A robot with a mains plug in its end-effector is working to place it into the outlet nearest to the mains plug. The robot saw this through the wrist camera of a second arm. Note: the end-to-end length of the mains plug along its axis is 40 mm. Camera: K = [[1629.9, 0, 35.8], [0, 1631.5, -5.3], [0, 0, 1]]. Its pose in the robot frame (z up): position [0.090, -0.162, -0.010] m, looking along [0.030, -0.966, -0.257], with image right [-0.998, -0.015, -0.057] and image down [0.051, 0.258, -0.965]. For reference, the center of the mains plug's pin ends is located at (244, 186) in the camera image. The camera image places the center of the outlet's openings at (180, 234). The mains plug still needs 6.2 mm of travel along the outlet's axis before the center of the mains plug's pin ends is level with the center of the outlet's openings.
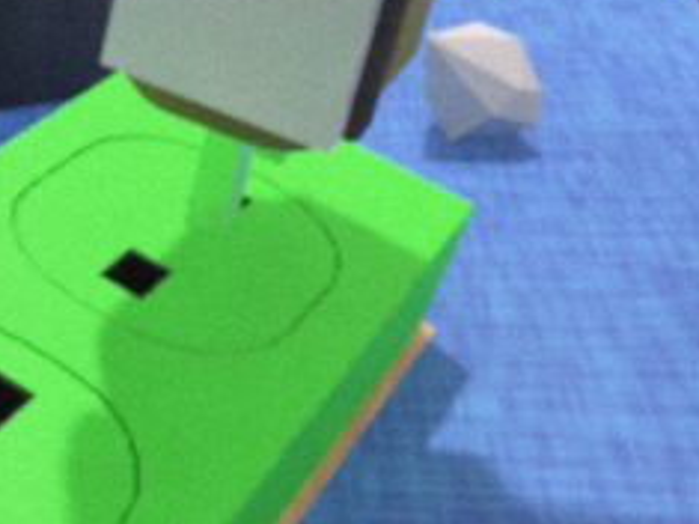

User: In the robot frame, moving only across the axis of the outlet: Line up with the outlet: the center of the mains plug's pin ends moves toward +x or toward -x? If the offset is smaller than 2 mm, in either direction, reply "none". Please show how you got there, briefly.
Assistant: Move to the right ≈ -4.8 mm, along [-0.91, 0.22, -0.35]
Move further from the camera ≈ -4.8 mm, along [-0.27, -0.96, 0.09]
x: -4.8 × -0.91 + -4.8 × -0.27 = 5.7 mm
Final answer: +x

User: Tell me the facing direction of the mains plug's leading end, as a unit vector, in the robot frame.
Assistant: [0.24, -0.11, -0.96]

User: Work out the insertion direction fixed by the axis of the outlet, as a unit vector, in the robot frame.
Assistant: [0.32, -0.18, -0.93]

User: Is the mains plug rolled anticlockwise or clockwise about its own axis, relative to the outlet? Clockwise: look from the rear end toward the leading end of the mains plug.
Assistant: anticlockwise

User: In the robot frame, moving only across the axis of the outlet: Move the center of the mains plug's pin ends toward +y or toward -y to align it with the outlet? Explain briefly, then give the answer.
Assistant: Move to the right ≈ -4.8 mm, along [-0.91, 0.22, -0.35]
Move further from the camera ≈ -4.8 mm, along [-0.27, -0.96, 0.09]
y: -4.8 × 0.22 + -4.8 × -0.96 = 3.6 mm
Final answer: +y

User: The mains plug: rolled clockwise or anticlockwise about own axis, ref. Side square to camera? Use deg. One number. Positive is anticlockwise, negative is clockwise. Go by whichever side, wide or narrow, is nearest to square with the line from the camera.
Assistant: -14

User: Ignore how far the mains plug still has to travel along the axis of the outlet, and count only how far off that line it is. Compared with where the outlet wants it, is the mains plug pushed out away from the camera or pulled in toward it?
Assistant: Pushed out

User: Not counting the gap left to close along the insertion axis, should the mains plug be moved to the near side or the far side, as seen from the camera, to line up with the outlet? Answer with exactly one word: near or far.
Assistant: near

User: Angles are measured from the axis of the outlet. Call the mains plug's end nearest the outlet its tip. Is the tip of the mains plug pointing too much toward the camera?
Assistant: Yes

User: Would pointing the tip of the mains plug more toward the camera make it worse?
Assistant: Yes

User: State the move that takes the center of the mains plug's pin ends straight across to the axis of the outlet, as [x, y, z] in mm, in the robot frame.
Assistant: [5.7, 3.6, 1.3]

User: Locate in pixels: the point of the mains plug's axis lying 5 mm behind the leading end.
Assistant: (254, 147)

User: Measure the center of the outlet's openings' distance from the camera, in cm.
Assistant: 18.7 cm

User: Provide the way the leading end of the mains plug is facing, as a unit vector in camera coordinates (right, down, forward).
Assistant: [-0.18, 0.91, 0.36]

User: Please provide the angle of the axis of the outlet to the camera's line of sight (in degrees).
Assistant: 59

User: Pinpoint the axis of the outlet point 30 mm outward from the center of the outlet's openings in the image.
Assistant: (265, 4)

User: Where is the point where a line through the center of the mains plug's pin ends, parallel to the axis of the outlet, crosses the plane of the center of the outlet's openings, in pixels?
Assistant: (227, 230)
